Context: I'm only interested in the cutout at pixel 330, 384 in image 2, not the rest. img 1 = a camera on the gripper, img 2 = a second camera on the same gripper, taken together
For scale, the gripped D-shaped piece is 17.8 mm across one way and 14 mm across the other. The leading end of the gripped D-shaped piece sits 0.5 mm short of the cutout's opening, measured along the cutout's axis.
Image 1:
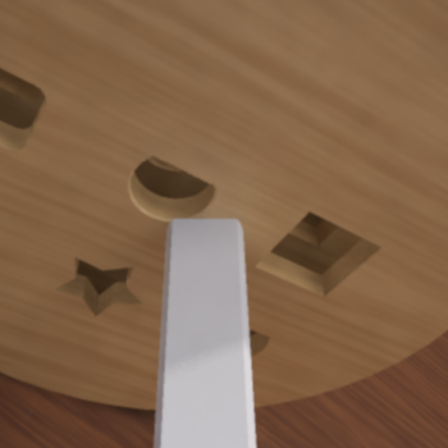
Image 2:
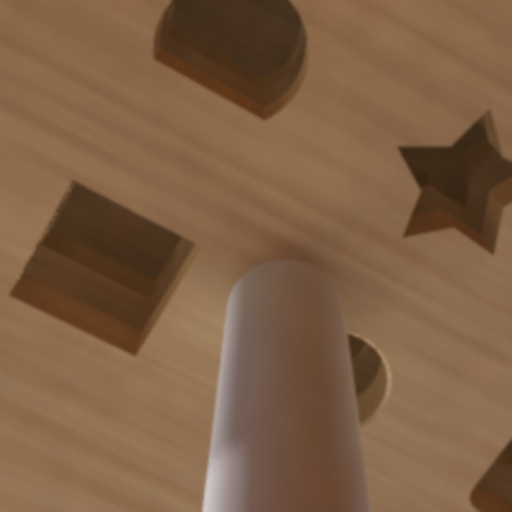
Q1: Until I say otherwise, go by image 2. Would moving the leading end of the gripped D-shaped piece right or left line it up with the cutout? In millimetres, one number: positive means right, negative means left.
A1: 5.8

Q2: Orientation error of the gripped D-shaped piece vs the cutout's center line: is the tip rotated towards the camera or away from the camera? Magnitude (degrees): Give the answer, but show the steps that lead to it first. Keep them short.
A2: If it were straight, the gripped D-shaped piece would be seen about 29° from end-on
It's seen about 32° from end-on
Its rear end leans 32 - 29 = 3° away from the camera, so its tip points towards the camera
Answer: towards, 3°

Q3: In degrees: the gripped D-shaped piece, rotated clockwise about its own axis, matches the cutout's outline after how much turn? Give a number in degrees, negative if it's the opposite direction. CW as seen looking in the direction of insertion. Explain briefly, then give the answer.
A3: Across its tip, its midline runs from (227, 312) to (343, 310)
Matched to the cutout, that would run from (235, 285) to (334, 336)
So it's rolled about 31° counterclockwise
Answer: 31

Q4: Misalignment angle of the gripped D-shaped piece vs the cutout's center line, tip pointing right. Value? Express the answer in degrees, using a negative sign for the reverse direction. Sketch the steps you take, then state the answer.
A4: Tip at (285, 311)
30 mm back along its center line: (286, 448)
If it were straight, that would be at (292, 439)
The difference has a component of 6.9 px left
At about 8.51 px/mm, that's 6.9 / 8.51 = 0.8 mm
Its rear end leans asin(0.8 / 30) = 2° that way, so its tip points right
Answer: 2

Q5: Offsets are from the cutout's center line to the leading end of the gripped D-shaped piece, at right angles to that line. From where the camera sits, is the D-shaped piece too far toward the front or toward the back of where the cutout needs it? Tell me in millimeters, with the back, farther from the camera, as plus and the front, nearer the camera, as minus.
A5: -13.9 mm
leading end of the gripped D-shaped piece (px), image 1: (204, 235)
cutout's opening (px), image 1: (172, 189)
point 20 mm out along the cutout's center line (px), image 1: (166, 256)
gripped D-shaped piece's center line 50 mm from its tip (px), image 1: (204, 422)
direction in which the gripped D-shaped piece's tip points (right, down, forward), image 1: [0.00, -0.73, 0.68]
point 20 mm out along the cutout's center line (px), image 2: (342, 471)
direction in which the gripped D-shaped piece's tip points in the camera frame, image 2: [-0.01, -0.32, 0.95]
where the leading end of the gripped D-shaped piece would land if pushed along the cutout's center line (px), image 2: (285, 309)
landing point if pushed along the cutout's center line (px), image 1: (204, 234)
